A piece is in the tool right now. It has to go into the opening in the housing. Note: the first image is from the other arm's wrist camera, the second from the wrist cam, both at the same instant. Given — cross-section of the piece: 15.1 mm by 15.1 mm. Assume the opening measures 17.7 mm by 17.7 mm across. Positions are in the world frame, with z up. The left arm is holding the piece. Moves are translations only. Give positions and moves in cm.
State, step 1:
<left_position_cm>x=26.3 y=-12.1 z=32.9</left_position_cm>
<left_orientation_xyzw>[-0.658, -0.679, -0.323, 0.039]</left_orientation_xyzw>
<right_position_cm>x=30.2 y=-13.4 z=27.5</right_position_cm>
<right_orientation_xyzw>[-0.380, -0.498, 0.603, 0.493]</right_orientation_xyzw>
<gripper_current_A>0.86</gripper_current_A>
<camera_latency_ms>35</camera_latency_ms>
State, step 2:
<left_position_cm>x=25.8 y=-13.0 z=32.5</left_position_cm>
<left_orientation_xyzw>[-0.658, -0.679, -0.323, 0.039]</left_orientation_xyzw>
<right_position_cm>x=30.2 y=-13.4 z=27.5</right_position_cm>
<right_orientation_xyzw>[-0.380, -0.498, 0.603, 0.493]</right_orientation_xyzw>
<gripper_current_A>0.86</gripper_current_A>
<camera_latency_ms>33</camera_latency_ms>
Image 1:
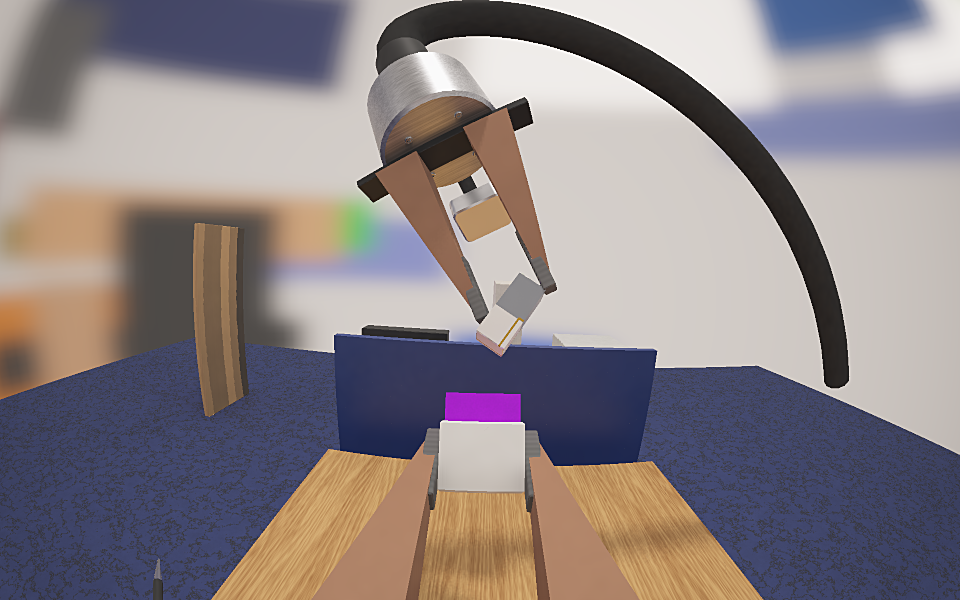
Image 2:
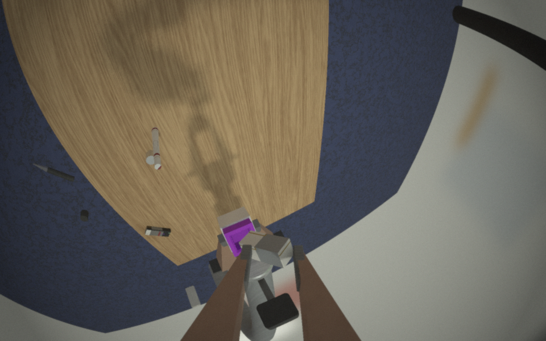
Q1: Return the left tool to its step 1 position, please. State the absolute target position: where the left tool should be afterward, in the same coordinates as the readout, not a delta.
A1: x=26.3 y=-12.1 z=32.9
